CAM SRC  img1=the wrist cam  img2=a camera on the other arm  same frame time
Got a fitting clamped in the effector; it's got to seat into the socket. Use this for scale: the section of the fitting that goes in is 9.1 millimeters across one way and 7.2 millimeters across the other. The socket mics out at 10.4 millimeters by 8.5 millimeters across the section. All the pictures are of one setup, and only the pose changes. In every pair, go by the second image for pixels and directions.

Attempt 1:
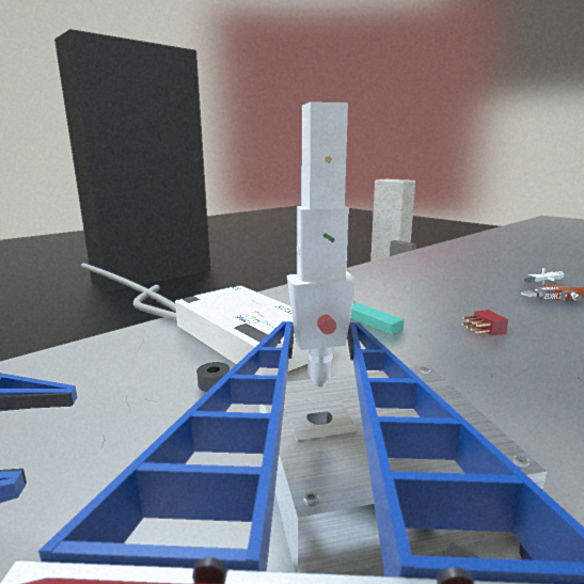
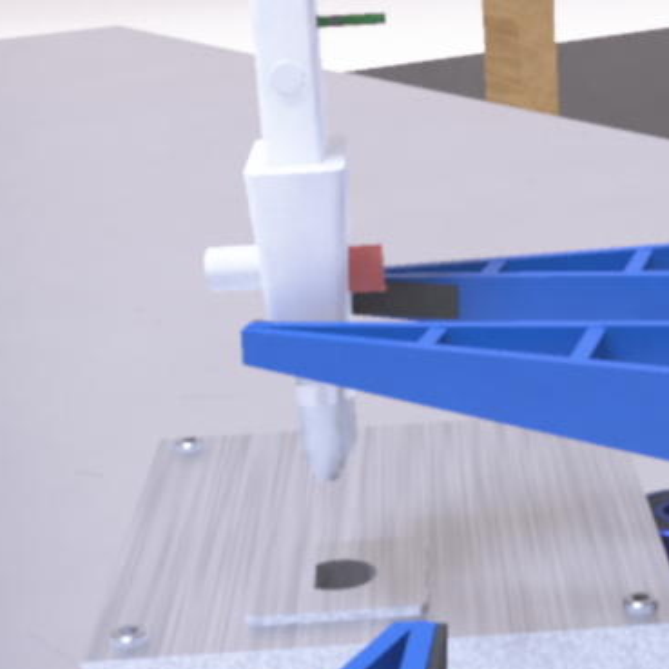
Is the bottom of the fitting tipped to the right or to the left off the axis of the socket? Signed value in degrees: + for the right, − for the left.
0
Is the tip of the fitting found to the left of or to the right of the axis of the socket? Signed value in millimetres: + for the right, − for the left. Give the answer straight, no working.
-1

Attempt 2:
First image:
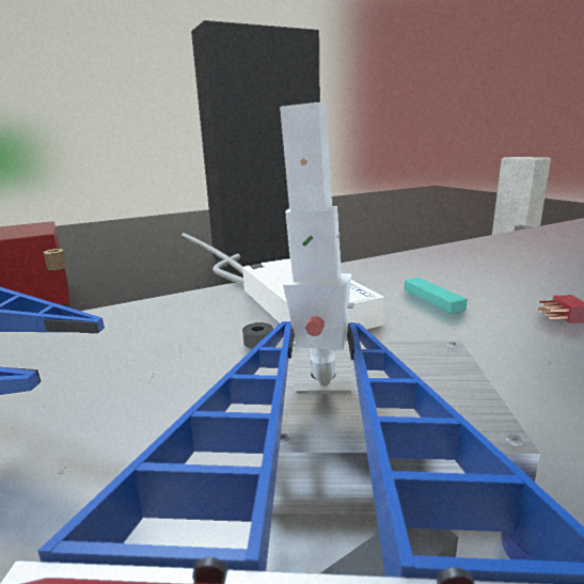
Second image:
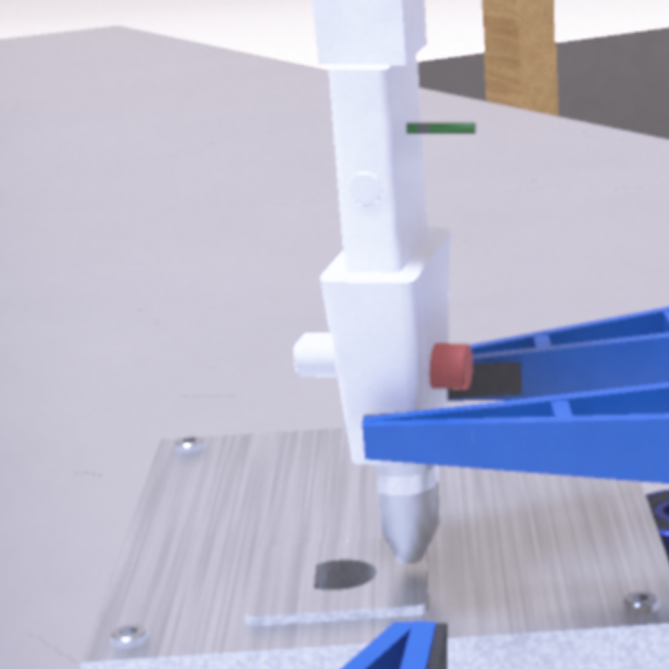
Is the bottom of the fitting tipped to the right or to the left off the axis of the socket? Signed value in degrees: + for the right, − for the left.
0
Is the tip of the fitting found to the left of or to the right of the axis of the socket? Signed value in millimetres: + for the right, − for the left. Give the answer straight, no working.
10
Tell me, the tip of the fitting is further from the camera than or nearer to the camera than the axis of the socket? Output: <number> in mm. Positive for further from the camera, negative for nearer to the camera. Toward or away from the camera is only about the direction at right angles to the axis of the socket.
0
